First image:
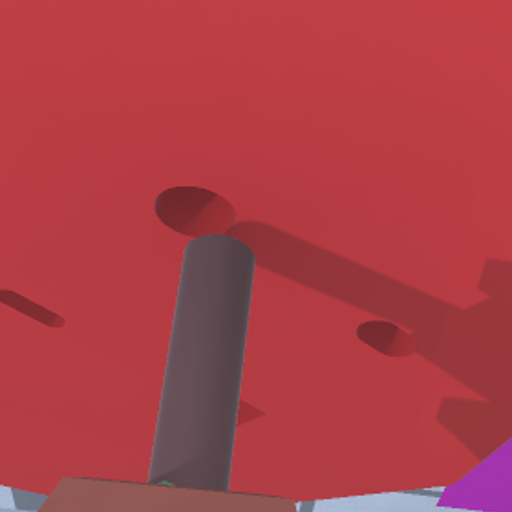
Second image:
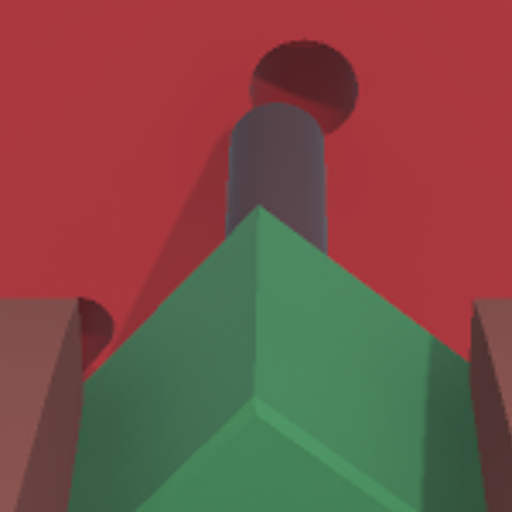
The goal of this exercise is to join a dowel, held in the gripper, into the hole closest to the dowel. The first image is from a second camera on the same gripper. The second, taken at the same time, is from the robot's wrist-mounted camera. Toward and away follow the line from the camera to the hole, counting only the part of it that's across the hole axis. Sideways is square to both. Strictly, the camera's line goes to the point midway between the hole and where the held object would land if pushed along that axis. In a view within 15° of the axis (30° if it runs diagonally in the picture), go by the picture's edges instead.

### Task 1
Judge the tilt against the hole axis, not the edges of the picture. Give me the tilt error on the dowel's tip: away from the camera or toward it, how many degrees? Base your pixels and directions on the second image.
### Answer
Toward the camera, 2°

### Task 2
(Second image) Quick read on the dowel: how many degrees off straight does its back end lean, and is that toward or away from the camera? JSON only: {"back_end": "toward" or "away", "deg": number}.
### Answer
{"back_end": "away", "deg": 2}

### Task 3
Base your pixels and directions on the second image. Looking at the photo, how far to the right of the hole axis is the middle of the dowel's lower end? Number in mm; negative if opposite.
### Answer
-2

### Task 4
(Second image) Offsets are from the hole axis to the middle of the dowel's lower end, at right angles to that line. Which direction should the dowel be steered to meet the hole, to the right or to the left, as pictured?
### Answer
It should be steered to the right.

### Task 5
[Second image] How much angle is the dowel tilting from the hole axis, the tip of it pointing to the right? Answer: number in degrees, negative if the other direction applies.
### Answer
0

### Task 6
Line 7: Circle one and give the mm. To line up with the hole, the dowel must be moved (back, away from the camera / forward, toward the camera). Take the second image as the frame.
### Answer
Forward, toward the camera, 3 mm
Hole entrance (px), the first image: x=196, y=212
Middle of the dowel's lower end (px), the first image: x=220, y=252
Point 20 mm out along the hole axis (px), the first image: x=157, y=395
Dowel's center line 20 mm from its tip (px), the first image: x=194, y=439
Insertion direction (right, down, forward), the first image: [0.00, -0.84, 0.54]
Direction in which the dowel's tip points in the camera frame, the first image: [-0.04, -0.85, 0.53]
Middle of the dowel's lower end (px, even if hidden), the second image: x=277, y=142
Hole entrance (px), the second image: x=303, y=90
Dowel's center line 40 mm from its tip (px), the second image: x=274, y=490
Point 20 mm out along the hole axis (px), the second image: x=306, y=221
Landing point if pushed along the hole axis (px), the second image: x=277, y=125
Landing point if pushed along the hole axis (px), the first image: x=225, y=229

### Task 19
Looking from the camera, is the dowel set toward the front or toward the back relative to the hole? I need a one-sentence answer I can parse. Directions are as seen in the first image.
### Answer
It is set toward the back.

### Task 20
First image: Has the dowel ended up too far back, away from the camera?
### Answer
Yes
